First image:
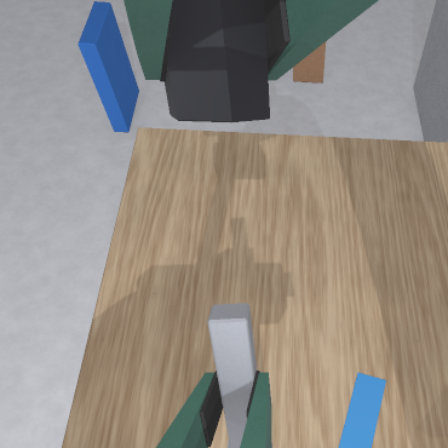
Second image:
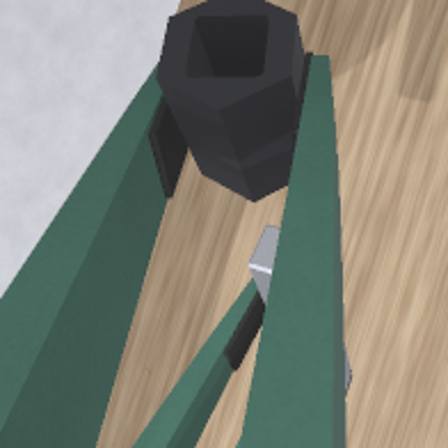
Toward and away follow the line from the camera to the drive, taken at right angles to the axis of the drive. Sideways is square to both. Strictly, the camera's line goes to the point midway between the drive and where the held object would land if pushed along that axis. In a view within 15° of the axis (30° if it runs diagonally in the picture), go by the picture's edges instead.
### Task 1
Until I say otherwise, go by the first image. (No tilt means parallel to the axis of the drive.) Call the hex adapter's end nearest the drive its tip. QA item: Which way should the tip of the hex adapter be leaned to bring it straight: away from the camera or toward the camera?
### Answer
The tip should be leaned 1.9° toward the camera.
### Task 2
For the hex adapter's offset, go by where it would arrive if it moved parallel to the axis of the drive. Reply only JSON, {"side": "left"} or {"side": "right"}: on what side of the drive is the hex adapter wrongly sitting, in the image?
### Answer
{"side": "right"}
